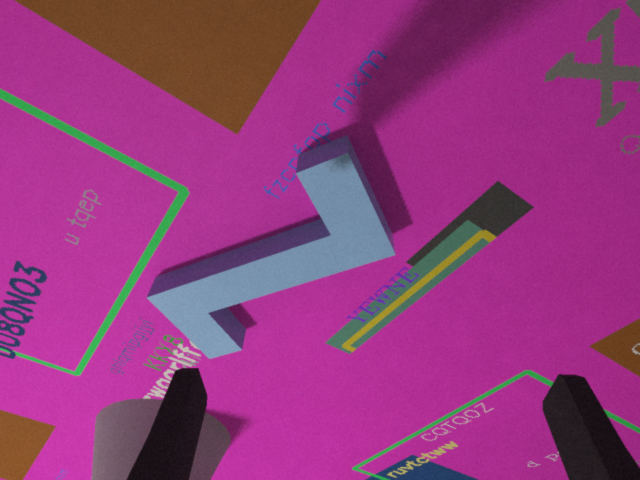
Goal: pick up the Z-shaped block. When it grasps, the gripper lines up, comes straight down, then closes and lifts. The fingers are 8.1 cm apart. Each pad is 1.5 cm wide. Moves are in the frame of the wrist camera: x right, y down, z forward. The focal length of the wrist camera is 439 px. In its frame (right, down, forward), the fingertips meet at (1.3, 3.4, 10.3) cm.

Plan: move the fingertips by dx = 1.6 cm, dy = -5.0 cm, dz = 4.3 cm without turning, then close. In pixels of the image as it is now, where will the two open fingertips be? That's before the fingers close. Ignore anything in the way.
(283, 192) and (528, 193)

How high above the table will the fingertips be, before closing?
0.5 cm

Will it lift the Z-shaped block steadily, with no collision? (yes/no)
yes

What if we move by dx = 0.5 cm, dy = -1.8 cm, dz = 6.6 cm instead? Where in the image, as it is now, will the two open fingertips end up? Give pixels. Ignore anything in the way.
(261, 281) and (472, 283)

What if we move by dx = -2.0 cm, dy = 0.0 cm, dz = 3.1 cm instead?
(164, 350) and (430, 354)
